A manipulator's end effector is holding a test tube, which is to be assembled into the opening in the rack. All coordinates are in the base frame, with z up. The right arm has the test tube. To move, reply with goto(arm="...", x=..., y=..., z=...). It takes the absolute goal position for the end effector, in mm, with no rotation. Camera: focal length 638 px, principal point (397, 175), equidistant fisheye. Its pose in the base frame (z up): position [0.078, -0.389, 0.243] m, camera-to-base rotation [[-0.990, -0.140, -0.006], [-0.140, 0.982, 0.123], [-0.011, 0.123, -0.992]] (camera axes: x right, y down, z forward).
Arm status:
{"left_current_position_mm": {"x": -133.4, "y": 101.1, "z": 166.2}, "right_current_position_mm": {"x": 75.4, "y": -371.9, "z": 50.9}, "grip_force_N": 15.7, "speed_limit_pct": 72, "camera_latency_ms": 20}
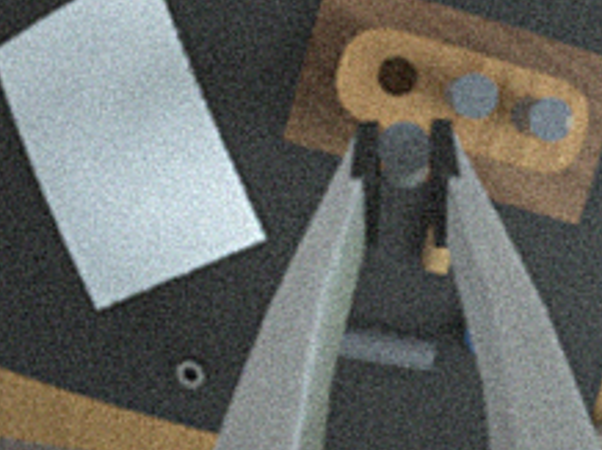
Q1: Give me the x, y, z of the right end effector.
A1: {"x": 75.4, "y": -371.9, "z": 50.9}
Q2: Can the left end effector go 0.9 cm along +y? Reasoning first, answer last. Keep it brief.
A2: Now at {"x": -133.4, "y": 101.1, "z": 166.2}
Move by {"x": 0.0, "y": 9.0, "z": 0.0}
x: -133.4 + 0.0 = -133.4
y: 101.1 + 9.0 = 110.1
z: 166.2 + 0.0 = 166.2
Answer: goto(arm="left", x=-133.4, y=110.1, z=166.2)
